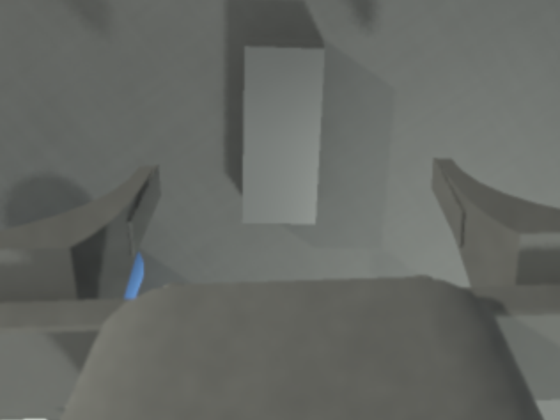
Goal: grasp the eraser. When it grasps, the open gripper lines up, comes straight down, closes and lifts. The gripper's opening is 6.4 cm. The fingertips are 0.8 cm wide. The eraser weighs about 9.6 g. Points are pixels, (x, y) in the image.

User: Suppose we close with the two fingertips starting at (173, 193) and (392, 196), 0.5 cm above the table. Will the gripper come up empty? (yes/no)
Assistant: no
